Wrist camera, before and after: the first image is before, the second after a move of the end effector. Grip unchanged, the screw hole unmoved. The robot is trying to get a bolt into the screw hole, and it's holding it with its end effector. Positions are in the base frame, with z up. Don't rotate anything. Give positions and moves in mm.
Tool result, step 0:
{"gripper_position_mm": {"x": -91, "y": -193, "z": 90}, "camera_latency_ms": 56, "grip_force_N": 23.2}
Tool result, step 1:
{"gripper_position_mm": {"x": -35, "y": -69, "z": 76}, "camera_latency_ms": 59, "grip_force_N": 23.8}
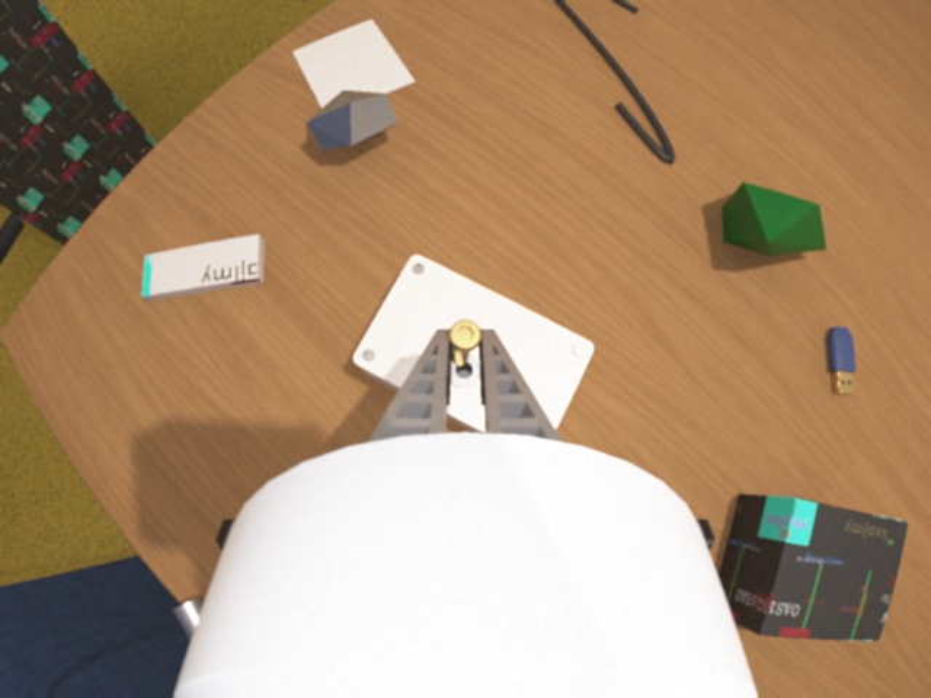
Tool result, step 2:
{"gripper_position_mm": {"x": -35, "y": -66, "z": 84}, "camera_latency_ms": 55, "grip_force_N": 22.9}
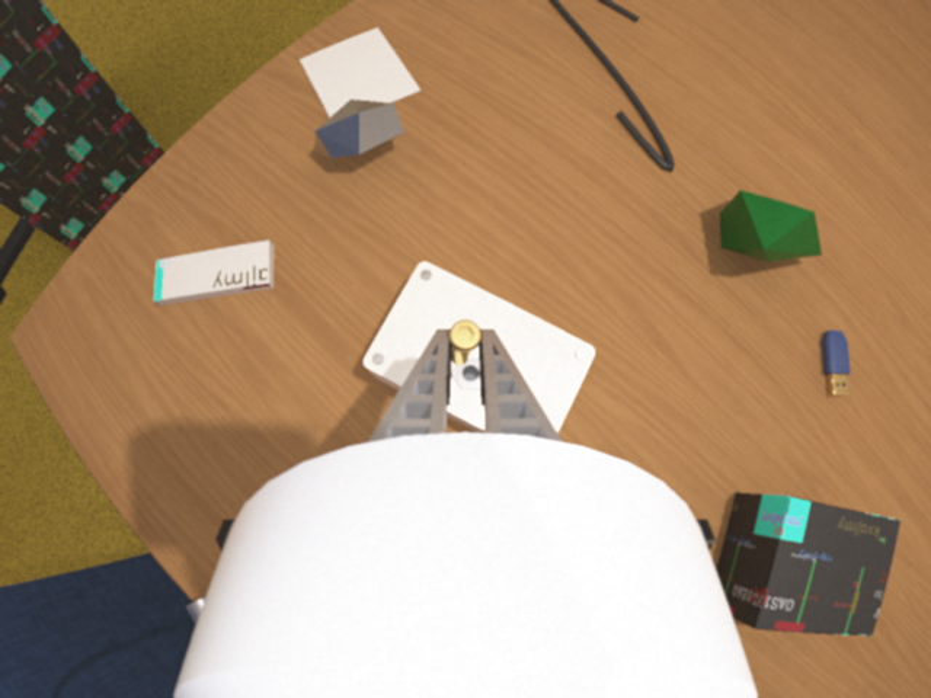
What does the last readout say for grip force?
22.9 N

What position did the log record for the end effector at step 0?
{"x": -91, "y": -193, "z": 90}

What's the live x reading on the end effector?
-35
